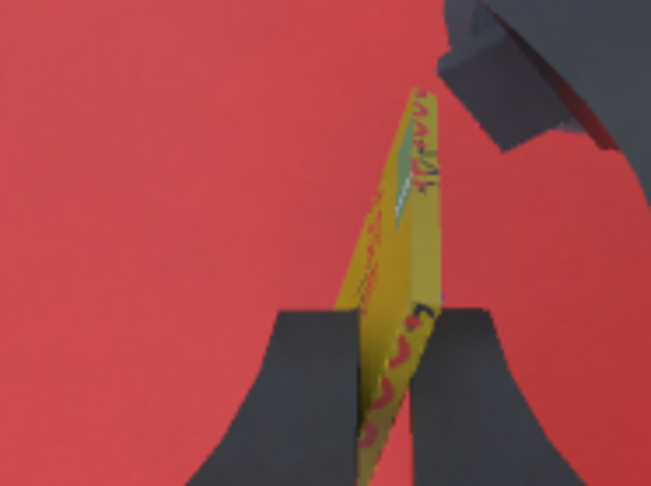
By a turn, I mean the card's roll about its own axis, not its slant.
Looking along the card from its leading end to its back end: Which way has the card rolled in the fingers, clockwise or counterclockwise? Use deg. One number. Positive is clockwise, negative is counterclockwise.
-18
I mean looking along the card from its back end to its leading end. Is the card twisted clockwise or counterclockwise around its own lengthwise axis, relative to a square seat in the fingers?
clockwise
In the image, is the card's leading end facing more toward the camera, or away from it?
away
